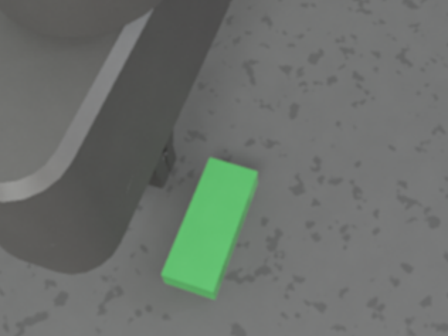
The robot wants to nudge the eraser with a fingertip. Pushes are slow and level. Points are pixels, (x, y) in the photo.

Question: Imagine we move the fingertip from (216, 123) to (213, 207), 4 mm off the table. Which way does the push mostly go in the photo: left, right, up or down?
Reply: down

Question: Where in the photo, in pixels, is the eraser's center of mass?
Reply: (212, 226)

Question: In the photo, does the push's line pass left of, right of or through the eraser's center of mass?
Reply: Through it

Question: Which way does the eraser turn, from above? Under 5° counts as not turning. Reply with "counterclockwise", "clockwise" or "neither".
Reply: neither
